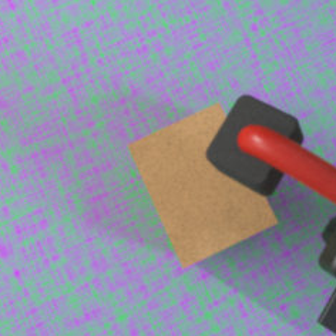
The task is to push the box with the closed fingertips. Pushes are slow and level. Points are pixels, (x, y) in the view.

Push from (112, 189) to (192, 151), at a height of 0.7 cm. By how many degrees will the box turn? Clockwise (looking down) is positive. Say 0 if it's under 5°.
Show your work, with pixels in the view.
In the view, it goes mostly right.
The center of mass is at (201, 185).
The push's line passes above the center of mass.
Pushing right, above the center of mass, turns it clockwise.
Answer: 50
